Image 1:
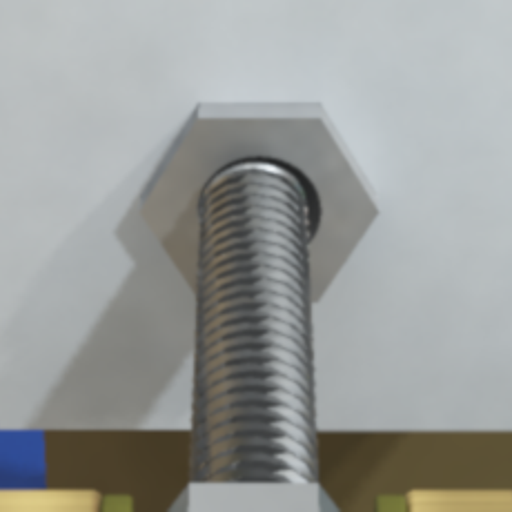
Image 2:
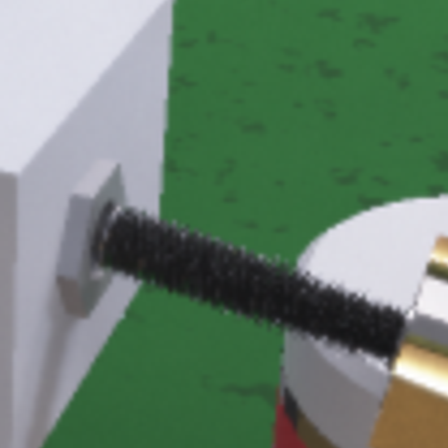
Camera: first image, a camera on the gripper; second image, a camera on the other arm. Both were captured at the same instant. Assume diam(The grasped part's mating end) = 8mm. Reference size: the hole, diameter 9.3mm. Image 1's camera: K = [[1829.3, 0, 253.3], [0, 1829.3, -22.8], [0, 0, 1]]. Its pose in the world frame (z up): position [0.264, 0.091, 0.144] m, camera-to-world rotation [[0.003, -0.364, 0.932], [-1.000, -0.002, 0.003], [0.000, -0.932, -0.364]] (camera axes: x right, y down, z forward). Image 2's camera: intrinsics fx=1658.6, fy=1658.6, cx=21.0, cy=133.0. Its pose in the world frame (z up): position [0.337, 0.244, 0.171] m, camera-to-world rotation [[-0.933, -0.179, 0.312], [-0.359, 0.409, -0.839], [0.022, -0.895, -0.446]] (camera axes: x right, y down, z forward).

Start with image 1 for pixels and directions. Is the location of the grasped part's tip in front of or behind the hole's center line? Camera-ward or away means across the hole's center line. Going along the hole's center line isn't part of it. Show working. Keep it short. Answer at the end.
Image 1: tip at x=253, y=202, hole at x=259, y=212
Image 2: tip at x=108, y=234, hole at x=103, y=240
Let g be the gap along the axis, d the offset away from image 1's camera, and s the offset to the right in image 1
s ≈ -0.4 mm
In image 1 it looks -0.7 mm out along the axis: 0.48 g + 0.88 d = -0.7
In image 2 it looks 0.5 mm out along the axis: 0.97 g + 0.13 d + 0.22 s = 0.5
Solving: g = 0.8 mm, d = -1.2 mm
Final answer: in front

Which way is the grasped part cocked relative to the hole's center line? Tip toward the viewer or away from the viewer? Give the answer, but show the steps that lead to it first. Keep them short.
If it were straight, the grasped part would be seen about 28° from end-on
It's seen about 38° from end-on
Its back end leans 38 - 28 = 10° away from the viewer, so its tip points toward the viewer
Final answer: toward

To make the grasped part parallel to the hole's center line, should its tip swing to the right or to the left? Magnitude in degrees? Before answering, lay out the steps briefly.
Tip at x=253, y=202
20 mm back along its center line: x=253, y=394
If it were straight, that would be at x=252, y=353
The difference has a component of 1.2 px to the right
At about 15.66 px/mm, that's 1.2 / 15.66 = 0.1 mm
Its back end leans asin(0.1 / 20) = 0° that way
Final answer: 0 degrees
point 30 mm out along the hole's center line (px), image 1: x=258, y=457
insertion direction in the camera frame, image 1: [0.00, -0.36, 0.93]
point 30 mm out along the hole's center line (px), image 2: x=371, y=297
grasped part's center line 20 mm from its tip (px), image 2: x=280, y=296
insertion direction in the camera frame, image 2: [-0.93, -0.18, 0.31]
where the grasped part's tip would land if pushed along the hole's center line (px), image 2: x=102, y=233
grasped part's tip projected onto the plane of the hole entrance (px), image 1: x=253, y=198
